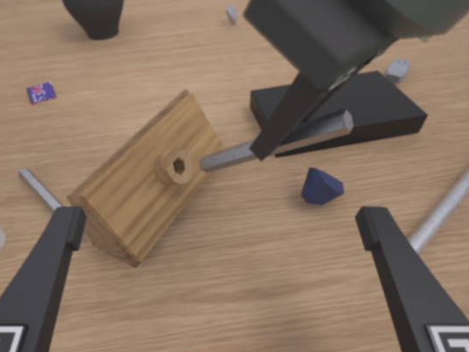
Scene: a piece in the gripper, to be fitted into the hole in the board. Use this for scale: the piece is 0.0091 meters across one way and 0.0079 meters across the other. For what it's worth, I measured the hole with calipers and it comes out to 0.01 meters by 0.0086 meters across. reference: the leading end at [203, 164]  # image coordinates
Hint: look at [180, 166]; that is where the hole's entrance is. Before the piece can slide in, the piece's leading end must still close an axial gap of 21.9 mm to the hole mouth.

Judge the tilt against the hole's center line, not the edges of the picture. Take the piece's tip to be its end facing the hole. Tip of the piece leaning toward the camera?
No

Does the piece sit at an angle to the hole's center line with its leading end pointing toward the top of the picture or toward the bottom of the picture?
Down

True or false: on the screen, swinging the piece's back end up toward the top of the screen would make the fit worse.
True

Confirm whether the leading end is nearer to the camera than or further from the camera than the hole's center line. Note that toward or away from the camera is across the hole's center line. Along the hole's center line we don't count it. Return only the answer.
Nearer

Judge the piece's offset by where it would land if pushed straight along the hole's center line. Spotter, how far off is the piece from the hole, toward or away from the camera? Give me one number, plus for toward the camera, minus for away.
+3.0 mm
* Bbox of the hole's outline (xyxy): [174, 158, 186, 174]
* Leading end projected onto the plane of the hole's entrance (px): [177, 170]
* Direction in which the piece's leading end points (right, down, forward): [-0.67, 0.11, 0.74]

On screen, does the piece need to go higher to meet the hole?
Yes

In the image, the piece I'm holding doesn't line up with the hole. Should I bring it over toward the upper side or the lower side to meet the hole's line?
upper
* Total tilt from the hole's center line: 4°
